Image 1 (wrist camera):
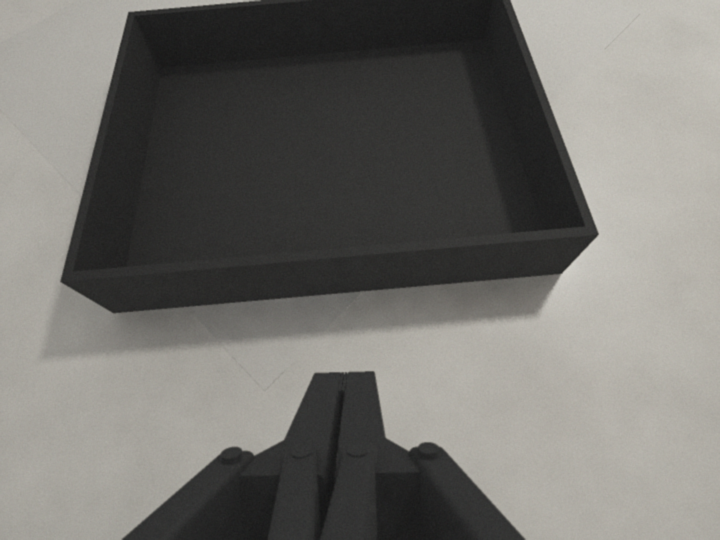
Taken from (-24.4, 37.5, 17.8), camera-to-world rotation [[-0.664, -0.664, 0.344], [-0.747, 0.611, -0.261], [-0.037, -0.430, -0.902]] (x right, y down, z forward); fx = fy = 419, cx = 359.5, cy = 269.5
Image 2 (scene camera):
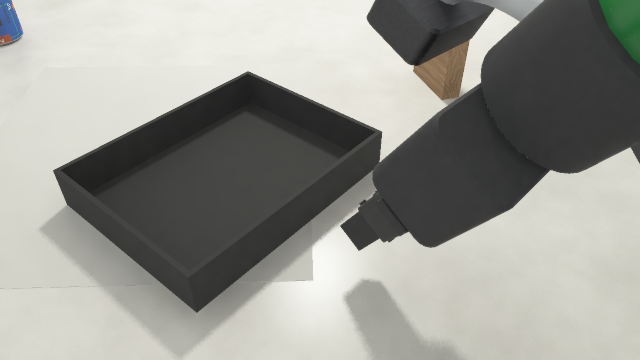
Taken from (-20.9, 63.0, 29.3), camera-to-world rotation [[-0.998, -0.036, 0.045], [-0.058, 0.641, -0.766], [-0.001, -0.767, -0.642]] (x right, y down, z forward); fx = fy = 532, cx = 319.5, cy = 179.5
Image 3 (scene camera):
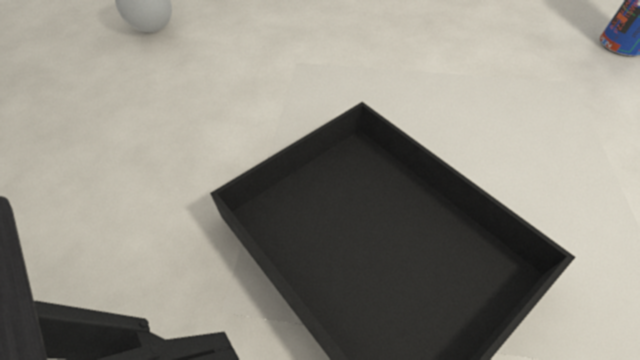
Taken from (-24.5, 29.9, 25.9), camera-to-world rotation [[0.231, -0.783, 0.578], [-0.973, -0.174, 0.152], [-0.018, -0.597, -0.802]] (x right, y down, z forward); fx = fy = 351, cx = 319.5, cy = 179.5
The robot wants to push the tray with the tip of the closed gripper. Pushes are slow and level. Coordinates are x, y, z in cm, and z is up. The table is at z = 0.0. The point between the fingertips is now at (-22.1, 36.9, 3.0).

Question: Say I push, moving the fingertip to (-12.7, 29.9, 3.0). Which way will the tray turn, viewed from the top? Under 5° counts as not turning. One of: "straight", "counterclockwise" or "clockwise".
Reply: straight

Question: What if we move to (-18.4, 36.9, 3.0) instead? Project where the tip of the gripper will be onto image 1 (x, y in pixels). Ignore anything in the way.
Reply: (280, 325)

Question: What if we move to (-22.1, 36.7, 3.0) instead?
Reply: (349, 398)

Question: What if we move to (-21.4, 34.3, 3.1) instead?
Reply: (386, 336)
